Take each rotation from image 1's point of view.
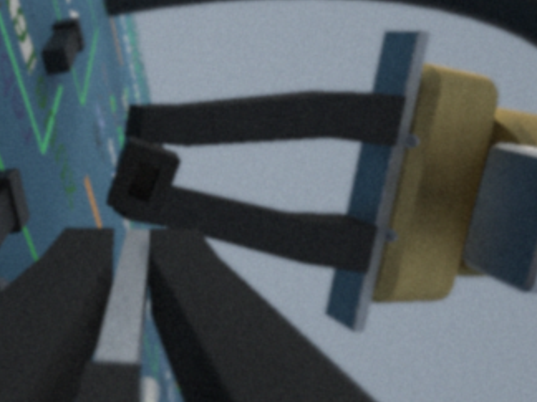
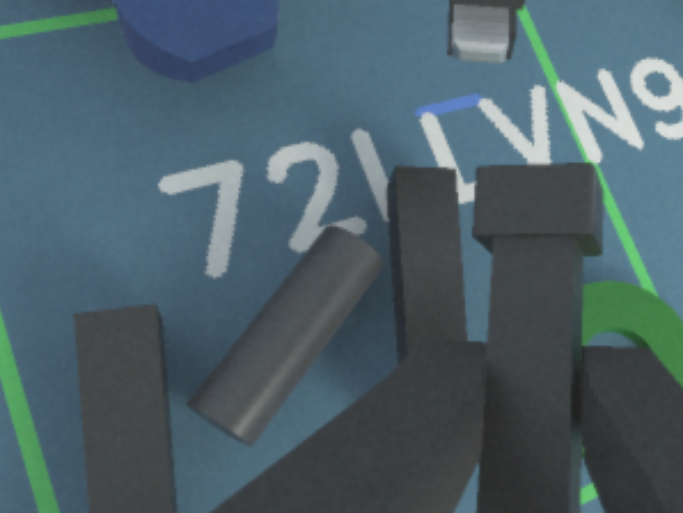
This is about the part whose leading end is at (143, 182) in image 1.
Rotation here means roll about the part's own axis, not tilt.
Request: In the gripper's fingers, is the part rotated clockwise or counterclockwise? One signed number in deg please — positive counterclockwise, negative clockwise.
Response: -11
